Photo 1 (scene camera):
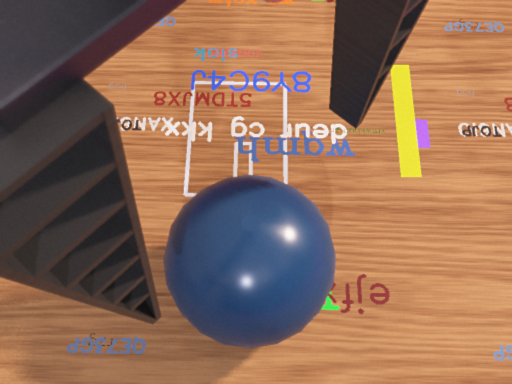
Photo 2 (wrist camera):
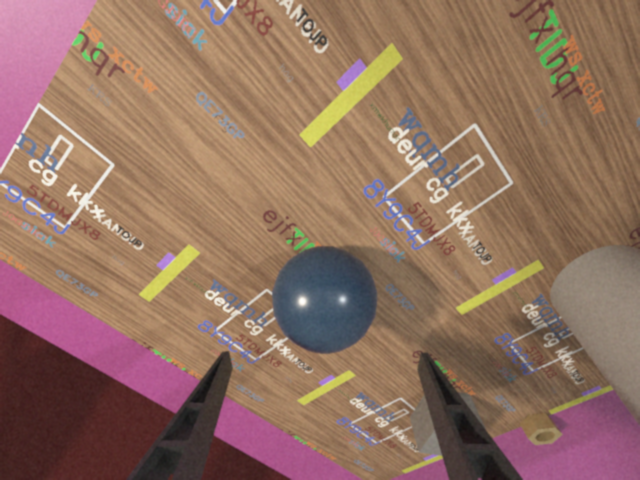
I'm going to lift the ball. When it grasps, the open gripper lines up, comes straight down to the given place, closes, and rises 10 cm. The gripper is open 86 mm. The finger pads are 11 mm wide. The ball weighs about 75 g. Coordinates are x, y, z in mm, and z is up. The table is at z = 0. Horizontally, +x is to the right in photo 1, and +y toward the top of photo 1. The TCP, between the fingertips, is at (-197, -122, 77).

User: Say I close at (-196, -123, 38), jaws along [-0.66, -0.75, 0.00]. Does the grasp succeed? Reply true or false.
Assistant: true
